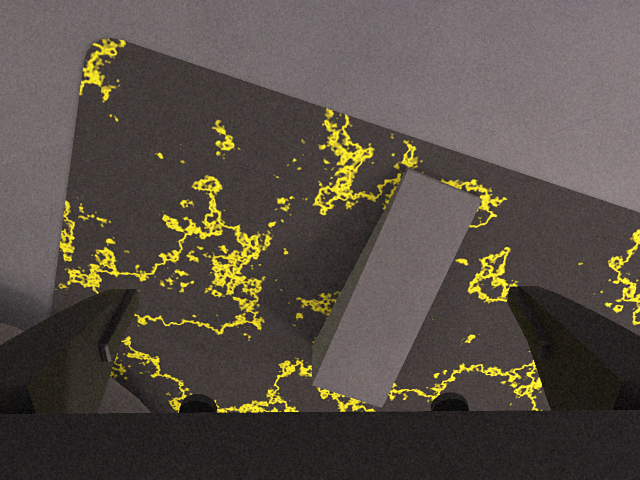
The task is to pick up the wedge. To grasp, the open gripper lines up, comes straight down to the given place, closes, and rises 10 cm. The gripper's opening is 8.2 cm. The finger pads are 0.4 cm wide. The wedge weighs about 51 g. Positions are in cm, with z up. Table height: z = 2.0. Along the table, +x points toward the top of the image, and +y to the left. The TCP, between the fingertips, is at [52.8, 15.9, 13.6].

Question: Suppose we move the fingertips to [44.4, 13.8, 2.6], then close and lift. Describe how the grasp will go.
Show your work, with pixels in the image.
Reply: Open fingertips: [278, 315] and [454, 313]
Their height above the table: 0.6 cm
Way in: clear.
The fingers overlap it by 1.6 cm from their tips.
Width at the pads: 4.0 cm
Once gripped, the pads press on it about 20° from head-on.
Weight: about 51 g
Center of mass: [379, 311], 0.5 cm horizontally from the middle of where it's gripped
The pads can hold that.
Answer: It's held firmly, and lifts cleanly.

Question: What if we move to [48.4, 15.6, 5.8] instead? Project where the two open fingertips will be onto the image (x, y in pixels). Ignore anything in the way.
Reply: [223, 276] and [438, 274]

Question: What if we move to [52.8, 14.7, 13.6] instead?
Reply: [194, 296] and [563, 293]
